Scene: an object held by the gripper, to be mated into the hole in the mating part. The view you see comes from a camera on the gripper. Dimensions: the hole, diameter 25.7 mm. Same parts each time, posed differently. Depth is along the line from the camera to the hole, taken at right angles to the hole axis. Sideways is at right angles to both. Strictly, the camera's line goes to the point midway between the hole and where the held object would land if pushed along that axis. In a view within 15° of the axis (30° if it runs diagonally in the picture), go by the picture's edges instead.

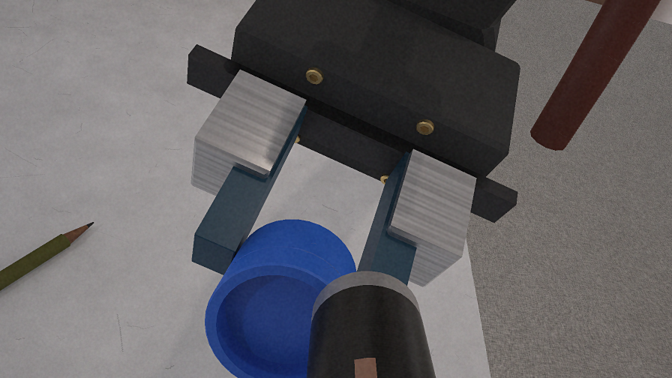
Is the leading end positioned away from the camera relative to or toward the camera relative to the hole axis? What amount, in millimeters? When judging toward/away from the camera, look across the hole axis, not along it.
toward, 9 mm
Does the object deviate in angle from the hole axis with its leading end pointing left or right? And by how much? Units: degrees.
left, 4°

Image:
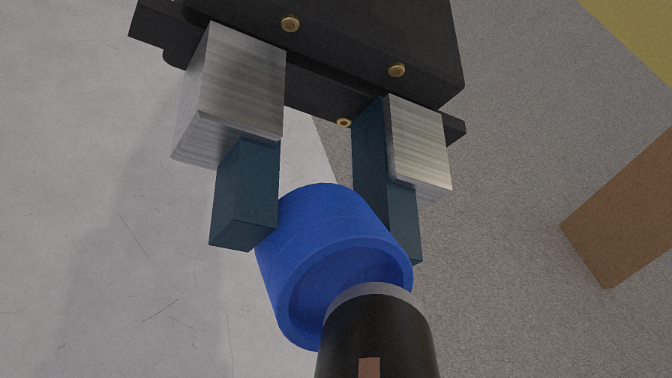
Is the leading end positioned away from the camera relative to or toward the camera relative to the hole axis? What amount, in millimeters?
away, 1 mm
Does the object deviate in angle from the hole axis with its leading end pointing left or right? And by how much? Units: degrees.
right, 16°

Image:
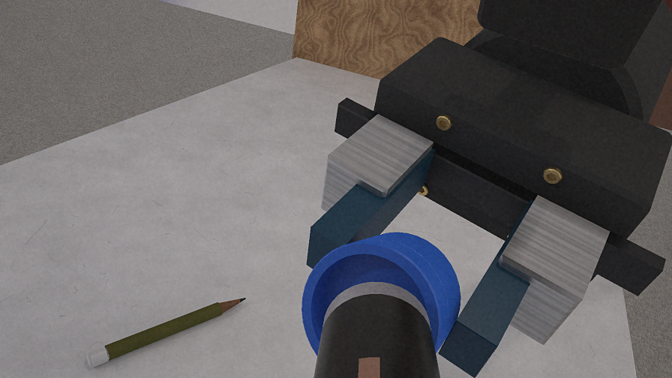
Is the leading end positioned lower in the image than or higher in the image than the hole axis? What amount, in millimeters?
0 mm
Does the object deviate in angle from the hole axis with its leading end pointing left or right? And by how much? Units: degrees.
left, 18°
